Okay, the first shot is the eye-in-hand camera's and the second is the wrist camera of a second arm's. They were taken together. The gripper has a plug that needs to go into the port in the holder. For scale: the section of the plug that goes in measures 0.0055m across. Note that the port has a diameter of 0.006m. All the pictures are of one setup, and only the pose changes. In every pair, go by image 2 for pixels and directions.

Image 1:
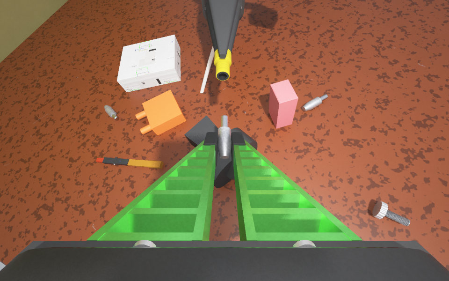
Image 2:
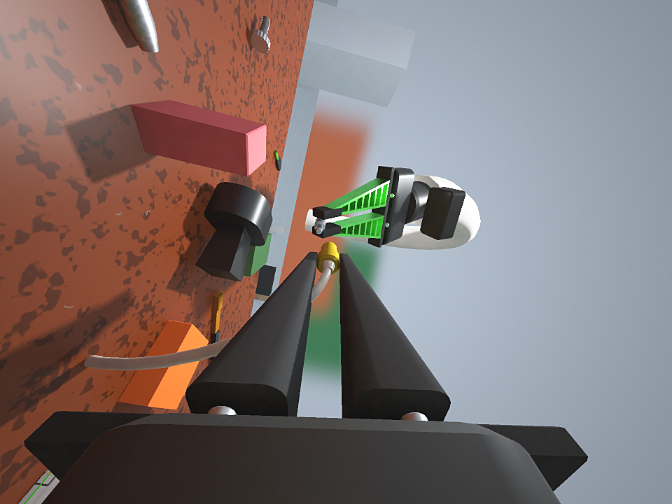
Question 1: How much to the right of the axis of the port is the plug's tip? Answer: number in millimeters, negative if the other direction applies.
-9

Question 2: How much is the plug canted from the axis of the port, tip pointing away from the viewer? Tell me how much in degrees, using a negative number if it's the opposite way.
0

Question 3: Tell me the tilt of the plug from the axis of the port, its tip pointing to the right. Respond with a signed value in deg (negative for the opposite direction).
0

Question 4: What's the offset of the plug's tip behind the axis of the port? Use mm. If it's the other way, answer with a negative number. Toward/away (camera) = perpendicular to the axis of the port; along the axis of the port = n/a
-1

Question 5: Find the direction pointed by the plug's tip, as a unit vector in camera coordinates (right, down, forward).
[0.01, 0.42, -0.91]

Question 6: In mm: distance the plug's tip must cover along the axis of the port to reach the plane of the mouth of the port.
30 mm

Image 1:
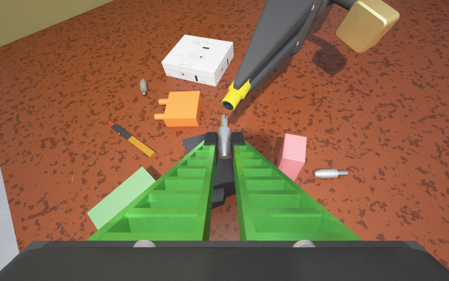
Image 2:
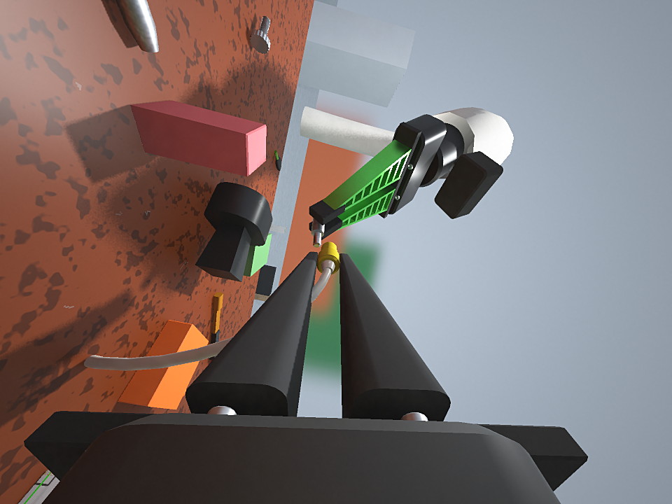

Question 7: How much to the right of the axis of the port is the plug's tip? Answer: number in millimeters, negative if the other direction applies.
-9

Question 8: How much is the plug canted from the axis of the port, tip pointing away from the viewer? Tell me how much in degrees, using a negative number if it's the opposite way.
29

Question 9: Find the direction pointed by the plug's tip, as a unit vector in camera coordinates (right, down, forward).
[-0.01, 0.81, -0.59]

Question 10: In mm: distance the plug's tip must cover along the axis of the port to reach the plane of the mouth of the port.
4 mm

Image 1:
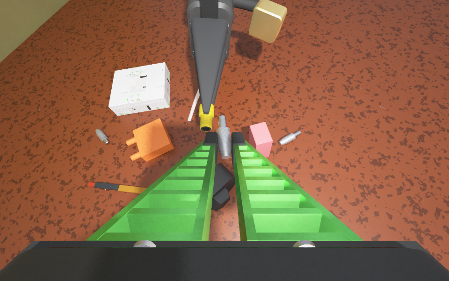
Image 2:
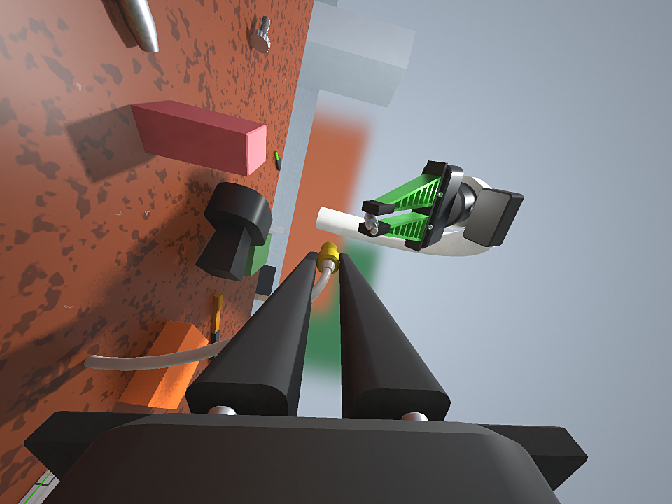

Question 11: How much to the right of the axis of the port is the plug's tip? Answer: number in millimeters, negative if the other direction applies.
32

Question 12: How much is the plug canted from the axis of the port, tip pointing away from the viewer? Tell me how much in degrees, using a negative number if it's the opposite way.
5

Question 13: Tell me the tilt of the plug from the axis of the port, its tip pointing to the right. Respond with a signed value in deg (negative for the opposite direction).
-2

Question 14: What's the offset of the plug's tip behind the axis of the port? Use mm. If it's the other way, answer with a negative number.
-4

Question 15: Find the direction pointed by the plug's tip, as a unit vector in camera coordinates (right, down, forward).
[-0.02, 0.51, -0.86]

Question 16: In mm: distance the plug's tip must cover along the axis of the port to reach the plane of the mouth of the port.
5 mm

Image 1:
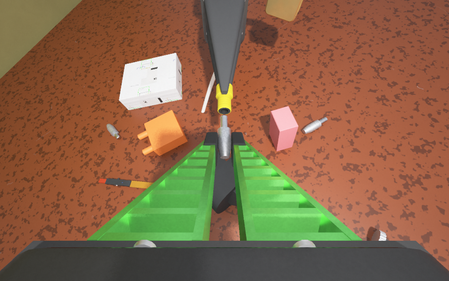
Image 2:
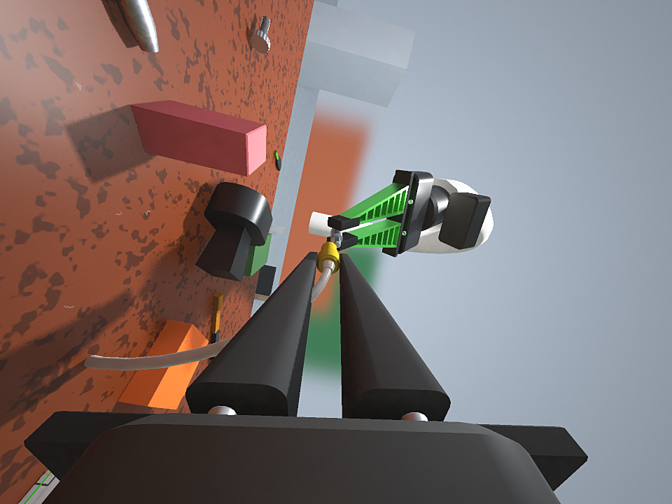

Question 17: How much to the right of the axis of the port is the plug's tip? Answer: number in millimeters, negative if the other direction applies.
5

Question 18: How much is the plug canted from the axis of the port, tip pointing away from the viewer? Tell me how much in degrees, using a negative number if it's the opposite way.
1

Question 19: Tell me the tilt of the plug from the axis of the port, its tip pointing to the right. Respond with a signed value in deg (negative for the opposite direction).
1

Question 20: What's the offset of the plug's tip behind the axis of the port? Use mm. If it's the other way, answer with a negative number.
1

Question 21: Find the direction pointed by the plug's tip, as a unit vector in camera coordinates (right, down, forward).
[0.02, 0.44, -0.90]

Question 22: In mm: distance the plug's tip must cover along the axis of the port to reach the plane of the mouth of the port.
8 mm

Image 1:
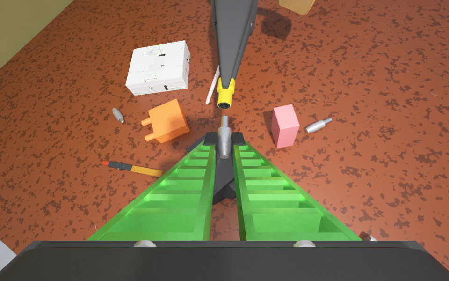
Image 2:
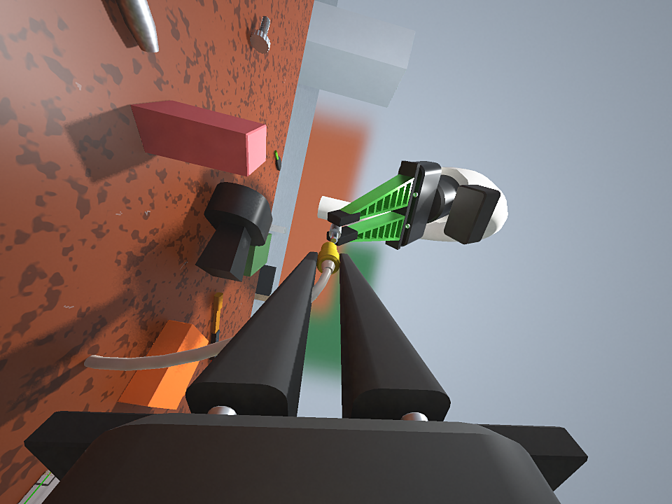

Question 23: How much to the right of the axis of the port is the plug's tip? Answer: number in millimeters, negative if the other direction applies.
3

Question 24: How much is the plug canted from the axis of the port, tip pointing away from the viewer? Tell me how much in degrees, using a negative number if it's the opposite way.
4

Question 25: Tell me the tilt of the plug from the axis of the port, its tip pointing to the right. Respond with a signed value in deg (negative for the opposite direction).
-4

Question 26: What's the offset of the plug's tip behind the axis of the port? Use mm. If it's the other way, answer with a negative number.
-1

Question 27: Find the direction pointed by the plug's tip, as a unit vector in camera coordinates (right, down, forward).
[-0.07, 0.48, -0.87]

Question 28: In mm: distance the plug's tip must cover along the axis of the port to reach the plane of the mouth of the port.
11 mm
